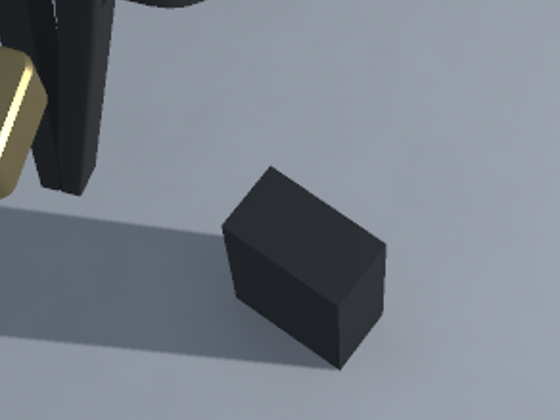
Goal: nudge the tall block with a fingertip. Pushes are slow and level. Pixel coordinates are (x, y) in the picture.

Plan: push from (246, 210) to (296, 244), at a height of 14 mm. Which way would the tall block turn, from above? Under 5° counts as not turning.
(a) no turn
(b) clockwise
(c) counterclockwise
b

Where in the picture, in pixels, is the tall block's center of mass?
(306, 272)

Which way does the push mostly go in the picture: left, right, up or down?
right
